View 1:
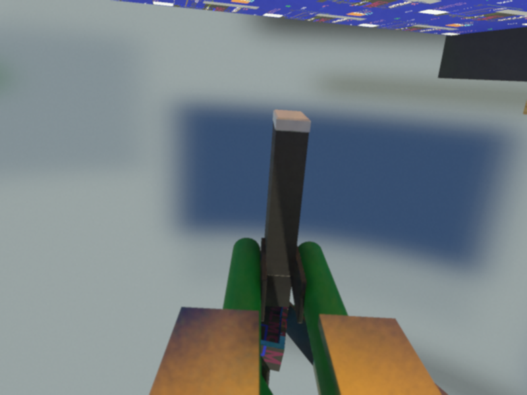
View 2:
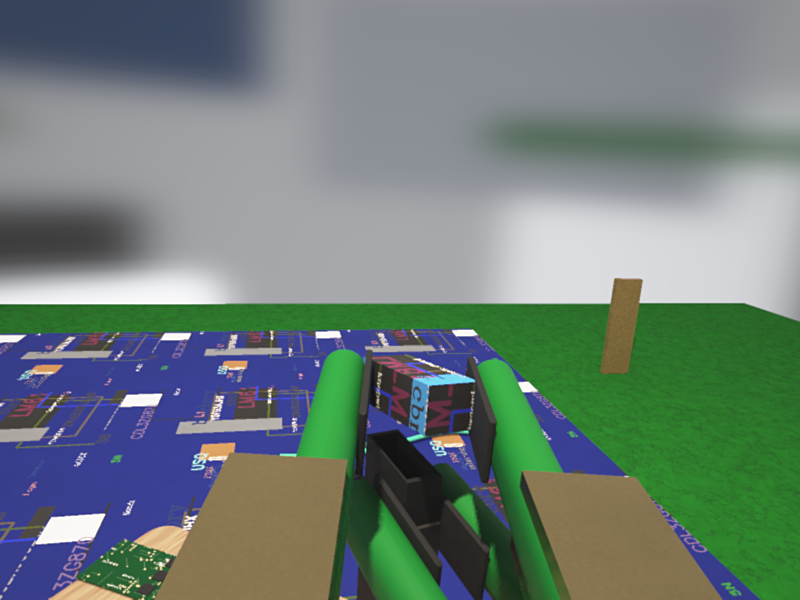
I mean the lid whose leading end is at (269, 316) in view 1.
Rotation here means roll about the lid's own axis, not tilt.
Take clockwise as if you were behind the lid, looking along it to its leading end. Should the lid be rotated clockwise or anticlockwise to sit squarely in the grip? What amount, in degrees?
31 deg clockwise

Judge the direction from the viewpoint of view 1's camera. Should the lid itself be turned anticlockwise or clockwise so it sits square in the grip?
anticlockwise

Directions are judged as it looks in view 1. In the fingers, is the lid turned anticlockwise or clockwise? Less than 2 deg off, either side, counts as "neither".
clockwise
